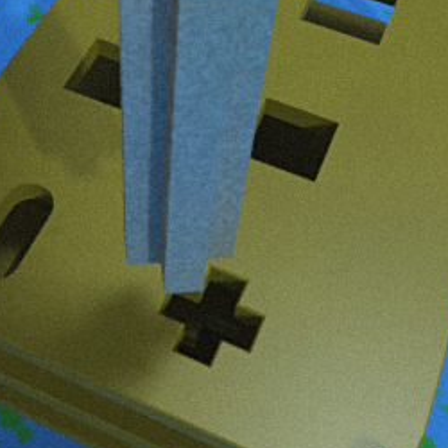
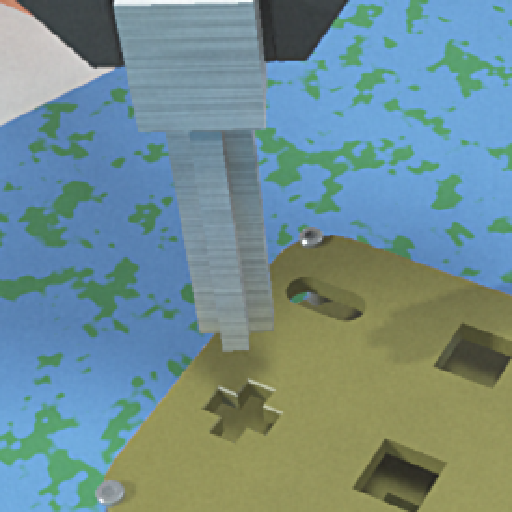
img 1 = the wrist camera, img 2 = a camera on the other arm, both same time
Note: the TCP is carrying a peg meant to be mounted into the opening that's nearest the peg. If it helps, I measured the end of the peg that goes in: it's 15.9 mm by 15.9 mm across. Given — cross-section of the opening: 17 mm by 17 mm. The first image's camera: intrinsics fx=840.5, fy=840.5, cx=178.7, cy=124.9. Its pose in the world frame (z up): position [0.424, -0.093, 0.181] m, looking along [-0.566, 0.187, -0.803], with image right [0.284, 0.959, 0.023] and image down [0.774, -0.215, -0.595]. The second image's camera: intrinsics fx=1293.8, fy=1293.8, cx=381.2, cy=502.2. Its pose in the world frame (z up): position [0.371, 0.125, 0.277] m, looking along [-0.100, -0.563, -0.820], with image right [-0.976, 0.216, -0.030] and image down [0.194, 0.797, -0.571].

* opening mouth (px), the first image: x=210, y=313
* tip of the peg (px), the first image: x=177, y=244
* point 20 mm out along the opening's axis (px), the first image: x=217, y=260
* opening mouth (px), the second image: x=241, y=410
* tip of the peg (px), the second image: x=237, y=322
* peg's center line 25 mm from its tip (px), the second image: x=225, y=240
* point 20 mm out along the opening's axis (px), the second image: x=231, y=353
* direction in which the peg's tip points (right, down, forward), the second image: [0.00, 0.56, 0.83]
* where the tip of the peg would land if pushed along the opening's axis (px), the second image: x=249, y=390
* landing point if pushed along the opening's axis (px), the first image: x=174, y=308
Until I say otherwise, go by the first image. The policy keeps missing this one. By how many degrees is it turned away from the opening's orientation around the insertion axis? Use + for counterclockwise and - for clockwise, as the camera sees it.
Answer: 29.9°
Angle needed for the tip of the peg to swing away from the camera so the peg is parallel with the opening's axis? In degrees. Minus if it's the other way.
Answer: 1.8
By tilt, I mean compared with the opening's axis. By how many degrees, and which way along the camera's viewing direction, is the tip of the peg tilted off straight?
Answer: 1.8° toward the camera
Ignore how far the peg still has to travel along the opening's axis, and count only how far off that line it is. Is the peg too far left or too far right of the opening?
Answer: left
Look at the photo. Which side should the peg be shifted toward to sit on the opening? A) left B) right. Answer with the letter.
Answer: B
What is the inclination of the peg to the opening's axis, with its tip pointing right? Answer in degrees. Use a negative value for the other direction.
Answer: -0.7
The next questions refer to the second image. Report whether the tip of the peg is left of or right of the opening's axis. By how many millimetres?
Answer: 2.5 mm right
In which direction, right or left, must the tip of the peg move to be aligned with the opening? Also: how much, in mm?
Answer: 2.5 mm left
